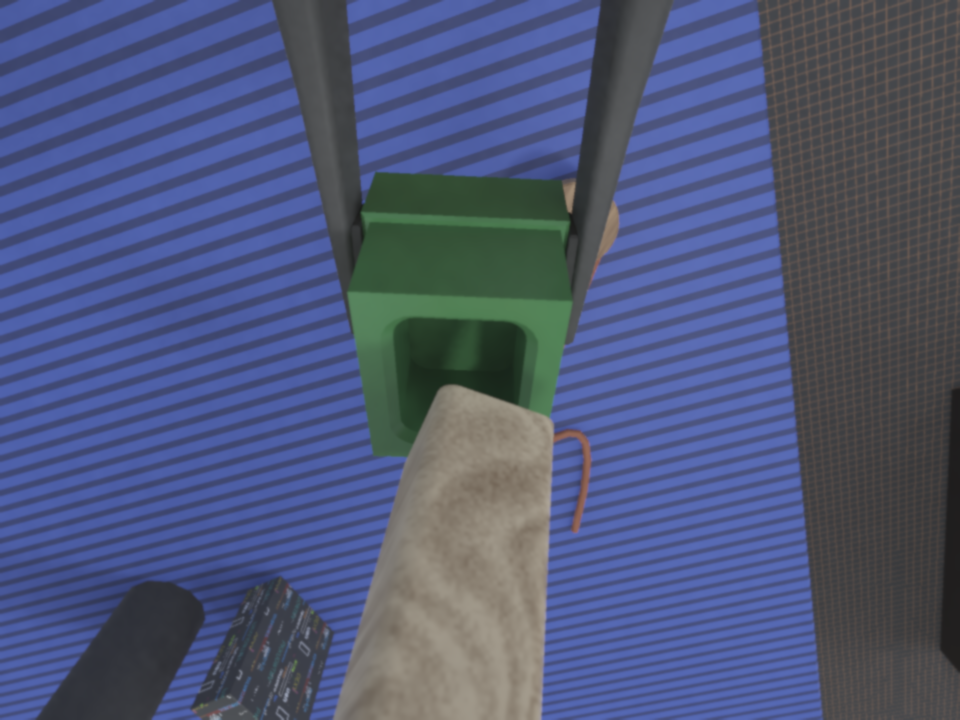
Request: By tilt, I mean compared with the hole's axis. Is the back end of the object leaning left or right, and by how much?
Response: Left, 6°
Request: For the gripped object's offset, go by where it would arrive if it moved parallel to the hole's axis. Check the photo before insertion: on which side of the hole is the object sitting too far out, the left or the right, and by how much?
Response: The right, 3.2 mm
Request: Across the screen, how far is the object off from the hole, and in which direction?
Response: 3.2 mm to the right
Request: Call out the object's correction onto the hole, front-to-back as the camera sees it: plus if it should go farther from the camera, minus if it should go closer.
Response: -3.8 mm
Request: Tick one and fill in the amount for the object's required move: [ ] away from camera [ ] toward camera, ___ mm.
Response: Toward camera, 3.8 mm
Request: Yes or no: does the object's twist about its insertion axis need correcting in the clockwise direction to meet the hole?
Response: No
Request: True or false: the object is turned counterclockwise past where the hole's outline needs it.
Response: False
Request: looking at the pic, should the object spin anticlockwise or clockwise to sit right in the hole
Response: anticlockwise
